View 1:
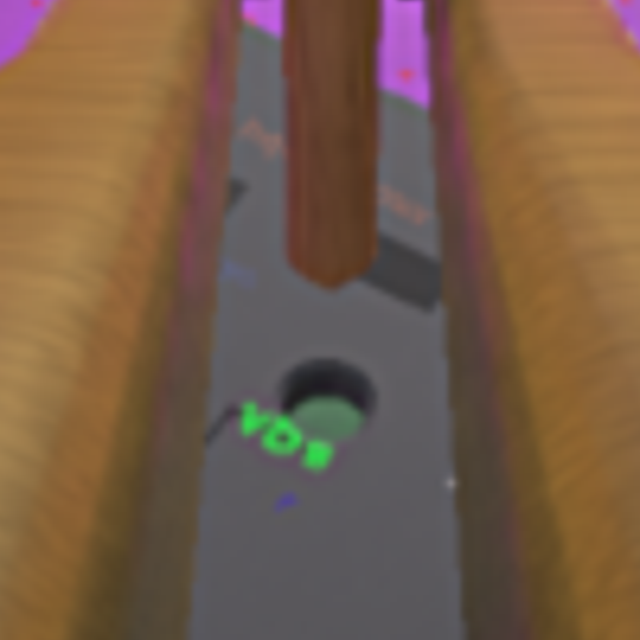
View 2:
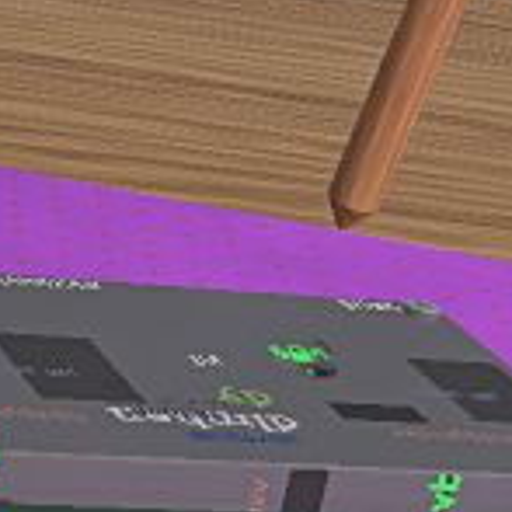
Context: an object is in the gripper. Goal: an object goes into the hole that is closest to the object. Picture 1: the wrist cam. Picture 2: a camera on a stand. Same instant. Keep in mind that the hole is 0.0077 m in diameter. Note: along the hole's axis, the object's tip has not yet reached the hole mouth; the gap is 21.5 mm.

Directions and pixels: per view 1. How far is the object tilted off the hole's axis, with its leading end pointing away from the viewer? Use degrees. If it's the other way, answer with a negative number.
-10
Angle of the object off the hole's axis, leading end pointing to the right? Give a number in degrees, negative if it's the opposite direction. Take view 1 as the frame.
-1
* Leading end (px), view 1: (330, 284)
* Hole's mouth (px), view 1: (325, 402)
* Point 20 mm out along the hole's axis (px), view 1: (324, 298)
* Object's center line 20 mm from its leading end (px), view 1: (331, 125)
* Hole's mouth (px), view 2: (305, 364)
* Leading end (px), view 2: (341, 227)
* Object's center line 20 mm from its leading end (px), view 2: (393, 102)
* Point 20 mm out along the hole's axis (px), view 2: (337, 235)
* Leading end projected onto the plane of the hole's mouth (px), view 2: (307, 366)
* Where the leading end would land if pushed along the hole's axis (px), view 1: (330, 397)
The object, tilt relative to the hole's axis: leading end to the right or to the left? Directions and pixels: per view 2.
Left
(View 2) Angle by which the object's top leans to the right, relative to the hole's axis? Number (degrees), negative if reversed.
8
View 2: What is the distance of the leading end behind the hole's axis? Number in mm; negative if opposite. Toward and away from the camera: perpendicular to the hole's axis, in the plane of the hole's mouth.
-0.7
